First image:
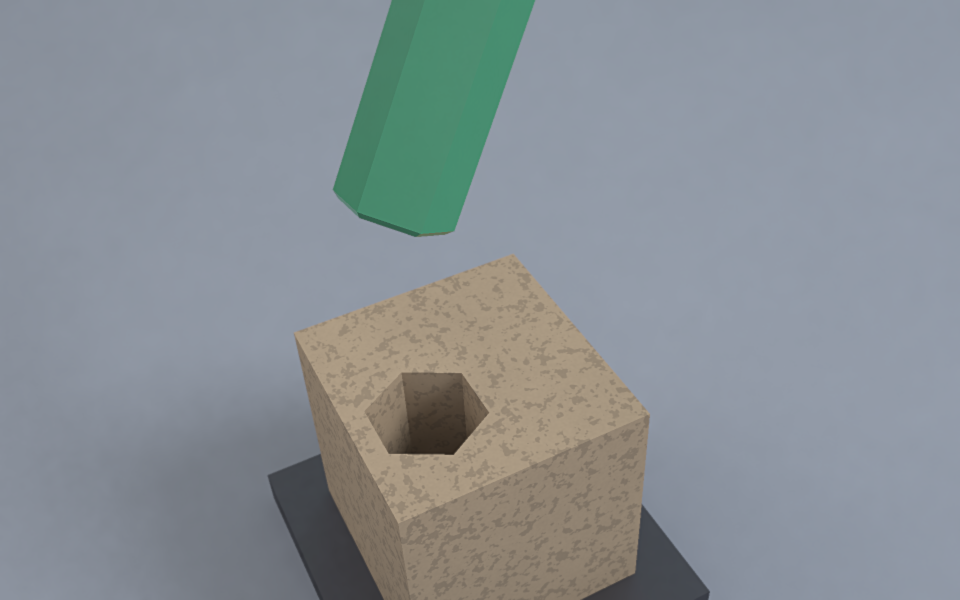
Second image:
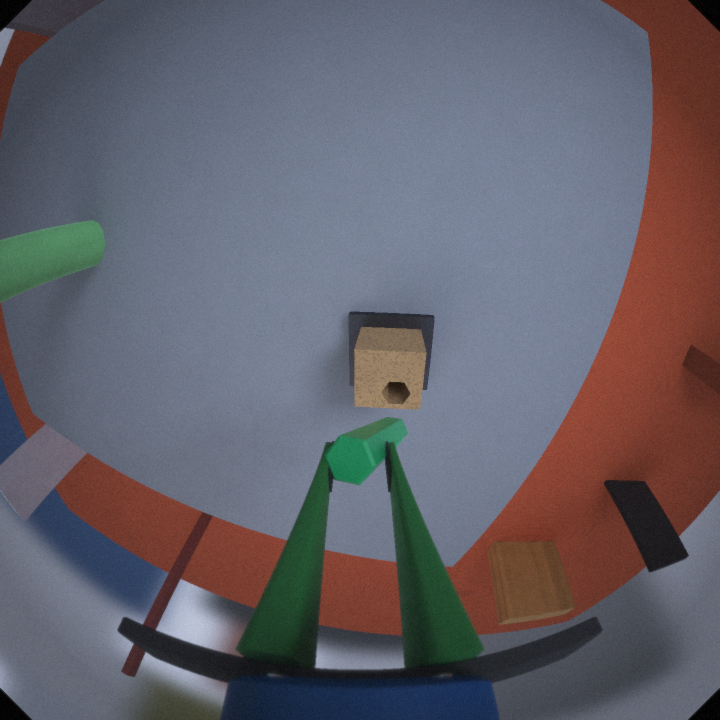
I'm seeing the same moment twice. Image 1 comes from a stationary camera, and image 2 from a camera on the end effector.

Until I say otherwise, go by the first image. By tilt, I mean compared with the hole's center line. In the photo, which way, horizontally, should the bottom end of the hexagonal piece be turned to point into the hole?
Right
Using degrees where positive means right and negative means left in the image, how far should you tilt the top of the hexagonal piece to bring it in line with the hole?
-24.5°
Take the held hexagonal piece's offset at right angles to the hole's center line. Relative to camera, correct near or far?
Near
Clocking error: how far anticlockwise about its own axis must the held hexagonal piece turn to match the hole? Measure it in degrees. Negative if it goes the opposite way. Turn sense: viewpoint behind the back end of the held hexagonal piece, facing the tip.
+0.8
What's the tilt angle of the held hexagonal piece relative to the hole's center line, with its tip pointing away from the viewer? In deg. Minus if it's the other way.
-22.2
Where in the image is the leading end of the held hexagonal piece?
(391, 216)
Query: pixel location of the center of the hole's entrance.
(426, 412)
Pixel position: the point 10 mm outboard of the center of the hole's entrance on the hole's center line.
(422, 380)
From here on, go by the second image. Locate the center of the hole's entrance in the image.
(395, 393)
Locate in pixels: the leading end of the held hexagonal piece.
(393, 430)
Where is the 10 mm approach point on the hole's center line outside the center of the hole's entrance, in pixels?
(395, 399)
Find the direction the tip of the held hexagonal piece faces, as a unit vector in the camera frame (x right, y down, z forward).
[0.28, 0.11, 0.96]
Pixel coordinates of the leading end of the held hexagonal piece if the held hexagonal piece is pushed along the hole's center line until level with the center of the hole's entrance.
(394, 394)
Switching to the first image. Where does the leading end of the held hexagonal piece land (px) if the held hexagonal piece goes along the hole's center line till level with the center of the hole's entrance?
(416, 409)
